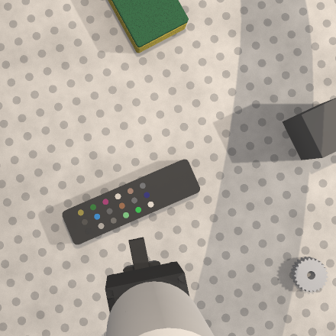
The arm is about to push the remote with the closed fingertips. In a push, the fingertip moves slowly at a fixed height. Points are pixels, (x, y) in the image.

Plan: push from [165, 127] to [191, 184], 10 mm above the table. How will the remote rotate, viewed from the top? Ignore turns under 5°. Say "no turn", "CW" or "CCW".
CW
